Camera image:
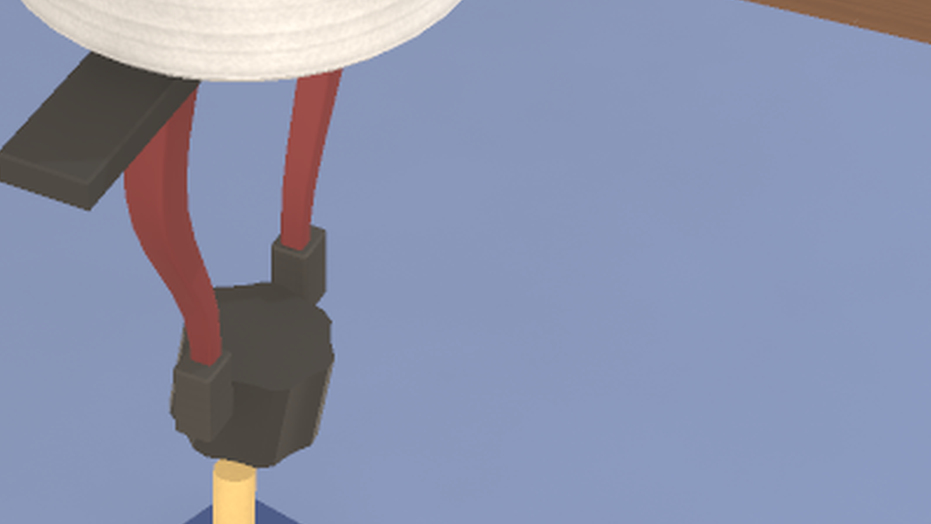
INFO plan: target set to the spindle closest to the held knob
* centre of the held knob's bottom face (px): (244, 413)
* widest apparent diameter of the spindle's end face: 42 px
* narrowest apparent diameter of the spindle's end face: 26 px
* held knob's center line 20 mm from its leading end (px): (260, 334)
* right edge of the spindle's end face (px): (256, 468)
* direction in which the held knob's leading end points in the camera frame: [-0.20, 0.75, 0.63]
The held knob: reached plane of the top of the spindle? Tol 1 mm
no
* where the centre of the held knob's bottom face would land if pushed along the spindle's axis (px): (243, 464)
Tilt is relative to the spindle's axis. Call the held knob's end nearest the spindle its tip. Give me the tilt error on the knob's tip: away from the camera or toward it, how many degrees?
Away from the camera, 9°
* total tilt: 12°
